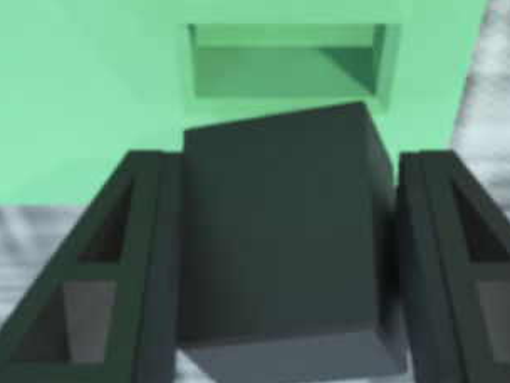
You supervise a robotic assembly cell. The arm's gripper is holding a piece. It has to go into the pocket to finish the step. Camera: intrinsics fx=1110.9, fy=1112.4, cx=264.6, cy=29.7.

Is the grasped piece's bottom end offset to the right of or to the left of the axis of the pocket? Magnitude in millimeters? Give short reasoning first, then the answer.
Leading end at (291, 143), pocket at (286, 71)
Gap along the axis ≈ 5.5 mm
Pushed straight in, it lands at (290, 106)
Its miss has a component of 3.2 px right
Scale that way ≈ 8.02 px/mm
Offset = 3.2 / 8.02 = 0.4 mm
Final answer: 0.4 mm right
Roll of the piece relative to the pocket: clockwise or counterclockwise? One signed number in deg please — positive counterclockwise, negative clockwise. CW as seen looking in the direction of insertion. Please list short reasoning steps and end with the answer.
Across its leading end, its midline runs from (210, 156) to (374, 130)
Matched to the pocket, that would run from (205, 143) to (376, 143)
So it's rolled about 17° counterclockwise
Final answer: +17
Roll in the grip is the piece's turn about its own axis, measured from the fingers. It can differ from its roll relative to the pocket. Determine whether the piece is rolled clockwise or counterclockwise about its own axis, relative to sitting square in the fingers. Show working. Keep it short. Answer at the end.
Across its leading end, its midline runs from (210, 156) to (374, 130)
Square in the fingers, that would run from (205, 143) to (376, 143)
So it's rolled about 17° counterclockwise
Final answer: counterclockwise
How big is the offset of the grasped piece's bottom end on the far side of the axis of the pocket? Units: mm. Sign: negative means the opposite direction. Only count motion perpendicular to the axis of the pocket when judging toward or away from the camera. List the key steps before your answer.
Leading end at (291, 143), pocket at (286, 71)
Gap along the axis ≈ 5.5 mm
Pushed straight in, it lands at (290, 106)
Its miss has a component of 34.5 px to the far side
Scale that way ≈ 4.3 px/mm
Offset = 34.5 / 4.3 = 8.0 mm
Final answer: +8.0
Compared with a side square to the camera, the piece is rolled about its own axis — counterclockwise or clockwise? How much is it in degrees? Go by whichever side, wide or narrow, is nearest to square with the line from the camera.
16 deg counterclockwise
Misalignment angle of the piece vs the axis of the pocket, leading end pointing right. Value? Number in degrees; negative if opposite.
0
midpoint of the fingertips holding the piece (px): (290, 196)
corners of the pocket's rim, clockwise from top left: (186, 31), (388, 30), (376, 108), (194, 108)
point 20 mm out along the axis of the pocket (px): (289, 222)
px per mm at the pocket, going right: 8.2
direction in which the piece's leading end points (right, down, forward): [0.00, -0.82, 0.58]
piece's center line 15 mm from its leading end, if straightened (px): (293, 256)
